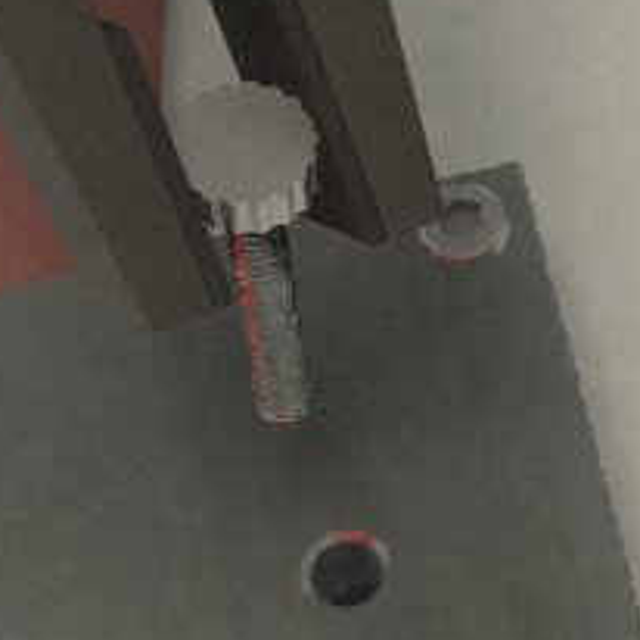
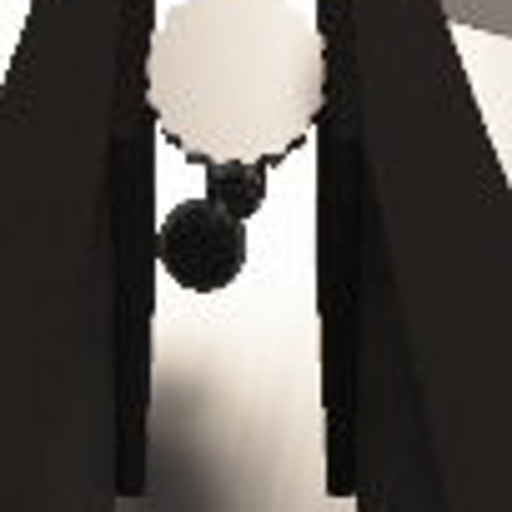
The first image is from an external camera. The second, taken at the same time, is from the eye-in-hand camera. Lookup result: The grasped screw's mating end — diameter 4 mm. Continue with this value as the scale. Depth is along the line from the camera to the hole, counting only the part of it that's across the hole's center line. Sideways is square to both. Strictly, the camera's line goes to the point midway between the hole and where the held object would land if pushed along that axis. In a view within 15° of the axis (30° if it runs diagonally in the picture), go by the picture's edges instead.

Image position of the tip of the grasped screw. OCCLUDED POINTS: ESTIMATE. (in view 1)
(282, 399)
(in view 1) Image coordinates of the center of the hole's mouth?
(345, 570)
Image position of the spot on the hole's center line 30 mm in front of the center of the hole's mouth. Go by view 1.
(267, 377)
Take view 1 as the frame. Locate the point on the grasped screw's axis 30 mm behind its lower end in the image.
(243, 152)
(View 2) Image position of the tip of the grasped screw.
(236, 191)
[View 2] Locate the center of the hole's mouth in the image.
(203, 243)
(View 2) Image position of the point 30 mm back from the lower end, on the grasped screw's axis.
(236, 74)
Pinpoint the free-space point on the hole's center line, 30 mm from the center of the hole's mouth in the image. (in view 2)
(254, 154)
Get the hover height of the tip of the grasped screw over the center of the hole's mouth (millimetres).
24.5 mm
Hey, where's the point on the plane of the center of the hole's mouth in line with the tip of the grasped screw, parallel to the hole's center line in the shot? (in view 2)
(196, 259)
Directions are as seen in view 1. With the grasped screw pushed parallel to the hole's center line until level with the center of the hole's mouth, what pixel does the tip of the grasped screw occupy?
(344, 555)
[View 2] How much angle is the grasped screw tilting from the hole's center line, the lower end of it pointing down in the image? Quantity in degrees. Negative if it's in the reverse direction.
0
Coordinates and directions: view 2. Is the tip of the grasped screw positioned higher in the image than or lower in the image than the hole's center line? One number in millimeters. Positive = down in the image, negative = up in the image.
+1.1
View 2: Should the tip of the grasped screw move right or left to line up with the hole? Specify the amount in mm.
Right, 0.5 mm
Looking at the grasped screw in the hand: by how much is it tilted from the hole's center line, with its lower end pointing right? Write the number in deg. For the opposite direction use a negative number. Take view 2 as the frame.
+7
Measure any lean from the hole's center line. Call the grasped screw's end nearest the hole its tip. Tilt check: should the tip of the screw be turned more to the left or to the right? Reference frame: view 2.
left
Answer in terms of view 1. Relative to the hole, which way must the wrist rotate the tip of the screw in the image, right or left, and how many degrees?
Right, 7 degrees
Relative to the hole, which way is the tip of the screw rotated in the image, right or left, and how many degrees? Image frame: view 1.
Left, 7 degrees
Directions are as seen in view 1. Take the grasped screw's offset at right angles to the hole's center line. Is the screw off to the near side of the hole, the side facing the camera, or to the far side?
far
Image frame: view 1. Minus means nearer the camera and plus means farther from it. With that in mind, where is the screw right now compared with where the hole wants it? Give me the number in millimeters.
+1.2 mm
